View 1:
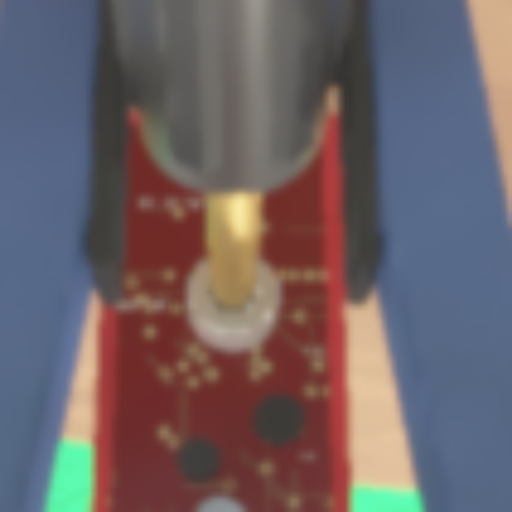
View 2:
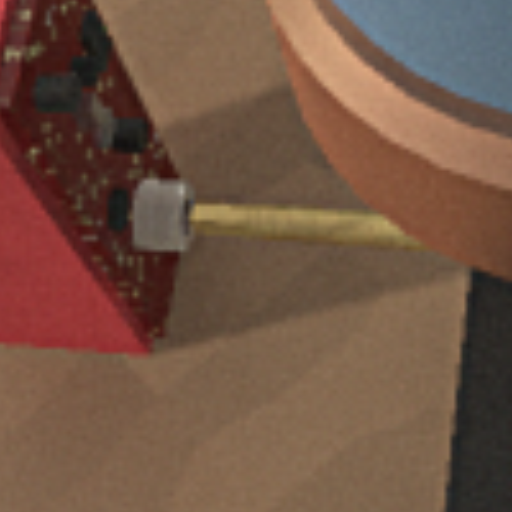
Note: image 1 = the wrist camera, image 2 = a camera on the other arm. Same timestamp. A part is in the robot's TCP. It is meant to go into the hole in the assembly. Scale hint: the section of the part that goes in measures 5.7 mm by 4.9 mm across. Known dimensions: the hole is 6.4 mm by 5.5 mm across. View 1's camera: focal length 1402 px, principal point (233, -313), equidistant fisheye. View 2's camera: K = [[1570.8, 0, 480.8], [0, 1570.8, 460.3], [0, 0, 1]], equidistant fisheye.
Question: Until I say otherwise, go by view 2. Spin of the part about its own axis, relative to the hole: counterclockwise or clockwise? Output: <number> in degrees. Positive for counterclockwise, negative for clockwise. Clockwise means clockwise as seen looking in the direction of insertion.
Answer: 0.0

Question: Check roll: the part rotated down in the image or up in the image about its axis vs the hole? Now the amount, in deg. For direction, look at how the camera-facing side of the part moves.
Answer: 0.0°
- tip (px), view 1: (233, 288)
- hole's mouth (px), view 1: (233, 291)
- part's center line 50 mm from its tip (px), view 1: (233, 127)
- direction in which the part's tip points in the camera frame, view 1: [0.00, 0.68, 0.73]
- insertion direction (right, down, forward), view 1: [0.00, 0.68, 0.73]
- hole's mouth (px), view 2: (187, 217)
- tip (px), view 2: (193, 217)
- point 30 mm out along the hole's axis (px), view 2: (365, 230)
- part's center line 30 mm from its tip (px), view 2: (372, 229)
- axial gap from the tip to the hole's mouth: 1.1 mm
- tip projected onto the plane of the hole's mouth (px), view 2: (187, 217)
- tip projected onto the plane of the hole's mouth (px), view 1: (233, 291)

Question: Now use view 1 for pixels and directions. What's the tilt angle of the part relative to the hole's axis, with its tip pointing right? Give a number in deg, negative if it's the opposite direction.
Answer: 0.2
